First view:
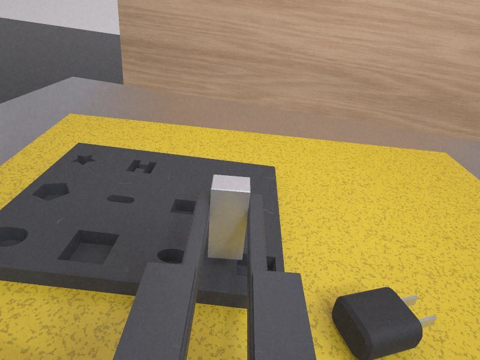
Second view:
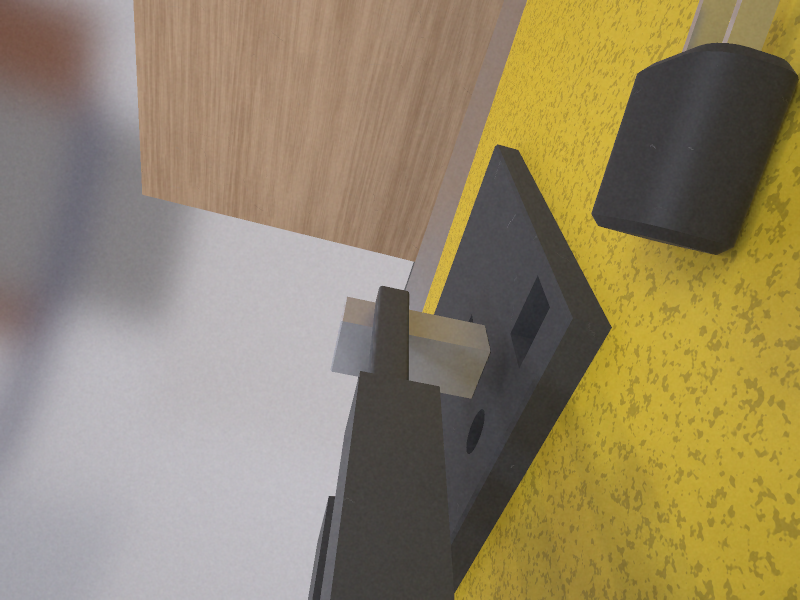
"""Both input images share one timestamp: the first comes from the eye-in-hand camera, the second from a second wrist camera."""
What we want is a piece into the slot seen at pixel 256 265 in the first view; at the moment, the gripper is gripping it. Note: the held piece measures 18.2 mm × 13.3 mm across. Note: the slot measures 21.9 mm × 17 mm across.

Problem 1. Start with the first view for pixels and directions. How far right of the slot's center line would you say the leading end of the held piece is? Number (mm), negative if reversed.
-18
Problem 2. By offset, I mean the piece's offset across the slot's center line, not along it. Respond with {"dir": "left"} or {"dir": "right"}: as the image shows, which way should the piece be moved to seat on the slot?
{"dir": "right"}
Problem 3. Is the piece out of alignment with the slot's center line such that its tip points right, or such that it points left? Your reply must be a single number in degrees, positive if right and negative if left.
1.5
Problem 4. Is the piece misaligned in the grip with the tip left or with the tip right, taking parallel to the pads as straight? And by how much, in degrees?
Left, 0.2 deg
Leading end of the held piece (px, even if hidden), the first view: [225, 250]
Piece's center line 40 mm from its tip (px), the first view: [230, 189]
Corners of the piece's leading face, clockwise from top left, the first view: [210, 241], [241, 243], [241, 259], [208, 257]
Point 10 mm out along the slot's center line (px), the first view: [259, 252]
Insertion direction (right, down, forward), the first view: [-0.11, 0.85, 0.51]
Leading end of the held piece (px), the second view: [479, 362]
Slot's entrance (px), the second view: [528, 321]
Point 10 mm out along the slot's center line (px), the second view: [495, 313]
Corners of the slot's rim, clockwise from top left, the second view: [537, 275], [550, 307], [519, 368], [510, 333]
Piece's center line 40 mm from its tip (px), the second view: [350, 335]
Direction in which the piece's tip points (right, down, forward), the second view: [0.97, 0.21, 0.11]
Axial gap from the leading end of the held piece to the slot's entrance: 9 mm
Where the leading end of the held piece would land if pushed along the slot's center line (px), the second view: [505, 368]
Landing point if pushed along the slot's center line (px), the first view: [224, 261]
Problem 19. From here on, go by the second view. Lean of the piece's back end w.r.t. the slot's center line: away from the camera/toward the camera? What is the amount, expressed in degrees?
Away, 0.6 deg
